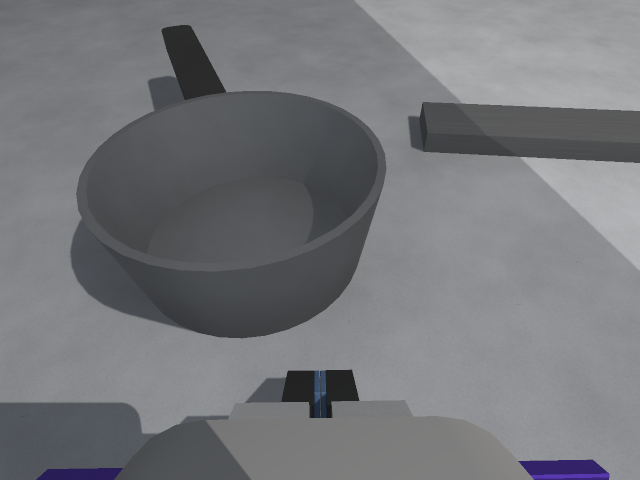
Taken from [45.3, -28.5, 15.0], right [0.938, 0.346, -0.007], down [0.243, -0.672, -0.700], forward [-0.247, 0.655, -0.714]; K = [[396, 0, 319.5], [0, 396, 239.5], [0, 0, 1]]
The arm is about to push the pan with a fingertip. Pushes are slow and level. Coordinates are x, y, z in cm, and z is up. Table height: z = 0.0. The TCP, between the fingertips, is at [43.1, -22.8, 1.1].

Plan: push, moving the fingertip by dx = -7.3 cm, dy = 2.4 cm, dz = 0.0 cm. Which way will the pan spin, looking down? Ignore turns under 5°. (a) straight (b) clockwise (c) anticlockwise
b

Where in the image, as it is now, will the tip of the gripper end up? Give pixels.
[184, 283]

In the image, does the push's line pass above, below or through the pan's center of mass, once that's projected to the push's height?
Below it

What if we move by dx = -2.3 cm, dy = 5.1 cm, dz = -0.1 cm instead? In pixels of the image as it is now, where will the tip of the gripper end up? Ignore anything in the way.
[311, 269]

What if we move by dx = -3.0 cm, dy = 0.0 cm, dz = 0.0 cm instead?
[245, 362]
